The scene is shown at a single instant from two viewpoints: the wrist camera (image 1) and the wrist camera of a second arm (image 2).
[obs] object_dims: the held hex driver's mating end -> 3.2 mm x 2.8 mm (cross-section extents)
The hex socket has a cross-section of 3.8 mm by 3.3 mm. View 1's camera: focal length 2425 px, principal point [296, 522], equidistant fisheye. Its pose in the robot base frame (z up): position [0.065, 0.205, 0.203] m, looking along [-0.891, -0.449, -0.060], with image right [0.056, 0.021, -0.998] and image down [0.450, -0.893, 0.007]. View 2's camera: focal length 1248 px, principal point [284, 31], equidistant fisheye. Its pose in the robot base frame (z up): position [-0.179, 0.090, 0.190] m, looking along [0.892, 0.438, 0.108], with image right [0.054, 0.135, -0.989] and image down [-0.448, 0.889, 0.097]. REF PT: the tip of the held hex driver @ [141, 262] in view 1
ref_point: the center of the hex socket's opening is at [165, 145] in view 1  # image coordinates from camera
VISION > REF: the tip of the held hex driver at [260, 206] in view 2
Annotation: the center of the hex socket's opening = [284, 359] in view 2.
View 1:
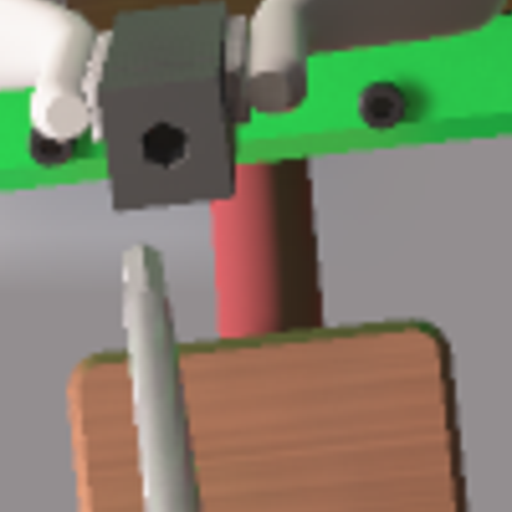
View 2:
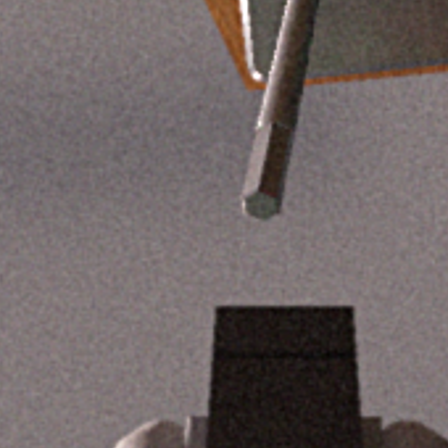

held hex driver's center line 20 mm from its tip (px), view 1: [155, 365]
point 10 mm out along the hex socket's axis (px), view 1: [158, 187]
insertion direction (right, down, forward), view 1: [0.00, -0.45, 0.89]
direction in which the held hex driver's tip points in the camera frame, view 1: [-0.10, -0.43, 0.89]
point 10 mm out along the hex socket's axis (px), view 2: [284, 274]
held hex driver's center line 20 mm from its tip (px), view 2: [286, 81]
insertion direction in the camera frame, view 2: [0.00, 0.44, -0.90]
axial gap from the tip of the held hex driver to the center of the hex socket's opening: 12 mm
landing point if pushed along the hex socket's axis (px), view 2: [257, 305]
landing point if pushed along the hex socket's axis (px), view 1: [150, 207]

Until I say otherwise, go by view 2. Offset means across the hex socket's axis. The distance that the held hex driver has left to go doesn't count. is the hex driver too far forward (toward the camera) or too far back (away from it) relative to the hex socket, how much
too far forward, 5 mm

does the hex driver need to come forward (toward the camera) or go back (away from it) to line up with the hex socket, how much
back, 5 mm

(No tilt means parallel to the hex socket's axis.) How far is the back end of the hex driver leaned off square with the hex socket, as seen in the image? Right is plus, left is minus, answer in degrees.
6°

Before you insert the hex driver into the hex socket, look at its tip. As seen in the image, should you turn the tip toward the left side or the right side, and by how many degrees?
The right side, 6 degrees

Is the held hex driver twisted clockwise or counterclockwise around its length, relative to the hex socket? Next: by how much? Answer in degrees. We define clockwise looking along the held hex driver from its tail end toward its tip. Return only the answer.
6 degrees clockwise

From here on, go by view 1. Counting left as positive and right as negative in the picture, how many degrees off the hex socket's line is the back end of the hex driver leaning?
-6°

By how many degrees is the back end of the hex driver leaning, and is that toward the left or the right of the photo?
6°, toward the right.
